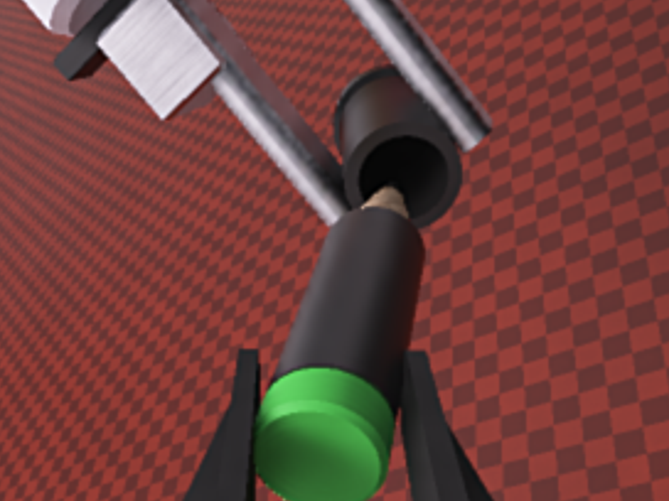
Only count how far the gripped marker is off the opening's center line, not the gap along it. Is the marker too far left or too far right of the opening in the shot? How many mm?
Left, 2 mm
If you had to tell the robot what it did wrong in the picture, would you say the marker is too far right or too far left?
I'd say it's too far left.
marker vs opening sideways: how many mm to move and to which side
2 mm, right
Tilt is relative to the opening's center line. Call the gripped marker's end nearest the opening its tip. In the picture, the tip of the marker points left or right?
right
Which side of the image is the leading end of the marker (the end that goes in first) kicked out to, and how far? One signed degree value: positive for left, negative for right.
-10°
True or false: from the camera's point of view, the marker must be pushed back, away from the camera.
True
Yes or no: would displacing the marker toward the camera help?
No
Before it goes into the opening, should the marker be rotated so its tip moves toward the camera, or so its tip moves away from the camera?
It should be rotated so its tip moves toward the camera.
